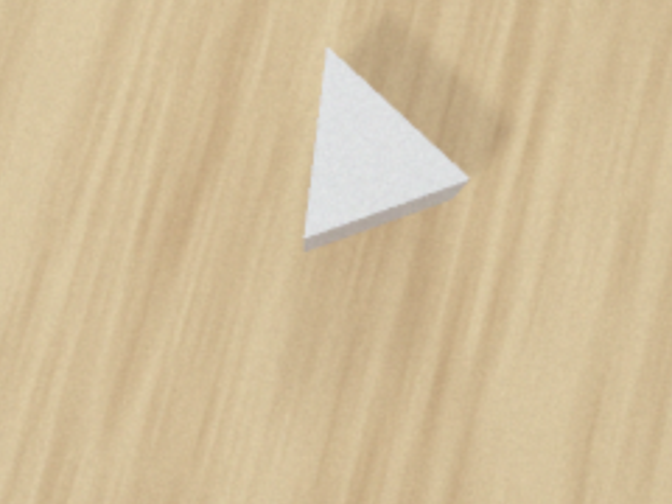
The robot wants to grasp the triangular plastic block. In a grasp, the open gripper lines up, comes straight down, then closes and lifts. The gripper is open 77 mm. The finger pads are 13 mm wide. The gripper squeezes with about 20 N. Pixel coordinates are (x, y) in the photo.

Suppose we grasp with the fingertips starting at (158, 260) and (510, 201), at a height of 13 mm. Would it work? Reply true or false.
true
